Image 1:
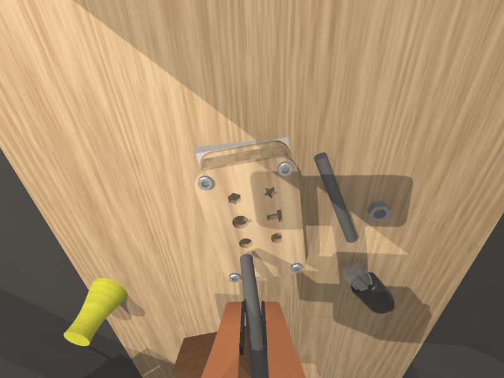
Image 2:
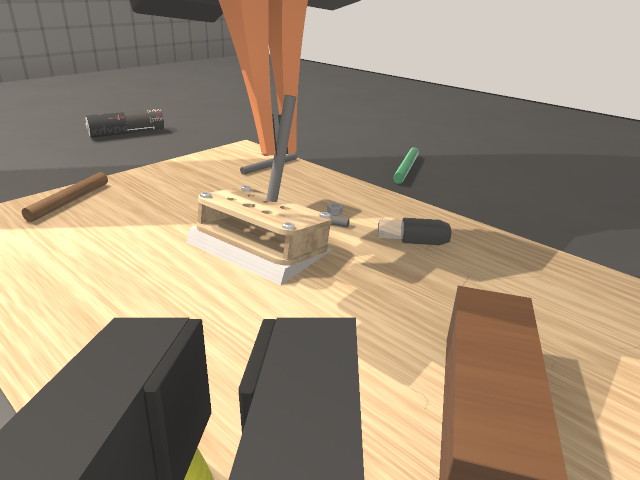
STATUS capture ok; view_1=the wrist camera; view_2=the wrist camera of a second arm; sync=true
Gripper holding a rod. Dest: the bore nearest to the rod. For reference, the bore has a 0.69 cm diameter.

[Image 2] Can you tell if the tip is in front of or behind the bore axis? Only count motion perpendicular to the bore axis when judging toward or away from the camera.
In front
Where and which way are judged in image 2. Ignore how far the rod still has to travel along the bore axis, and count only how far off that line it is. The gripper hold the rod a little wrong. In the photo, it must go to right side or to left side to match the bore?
Left side
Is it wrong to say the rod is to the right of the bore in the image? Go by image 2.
No
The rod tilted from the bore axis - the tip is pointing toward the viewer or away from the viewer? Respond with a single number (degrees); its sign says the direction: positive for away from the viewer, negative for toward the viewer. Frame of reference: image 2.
-1
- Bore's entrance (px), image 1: (245, 243)
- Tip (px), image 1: (246, 258)
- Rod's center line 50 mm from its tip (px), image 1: (260, 371)
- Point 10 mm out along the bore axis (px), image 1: (246, 257)
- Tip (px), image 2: (271, 200)
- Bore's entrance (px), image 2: (267, 212)
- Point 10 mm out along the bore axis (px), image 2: (269, 195)
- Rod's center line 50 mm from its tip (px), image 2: (288, 110)
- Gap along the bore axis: 7.8 mm
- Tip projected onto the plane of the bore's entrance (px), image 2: (270, 213)
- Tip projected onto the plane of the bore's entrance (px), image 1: (245, 246)
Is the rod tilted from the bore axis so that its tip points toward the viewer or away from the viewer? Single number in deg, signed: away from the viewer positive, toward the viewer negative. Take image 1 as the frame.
-1
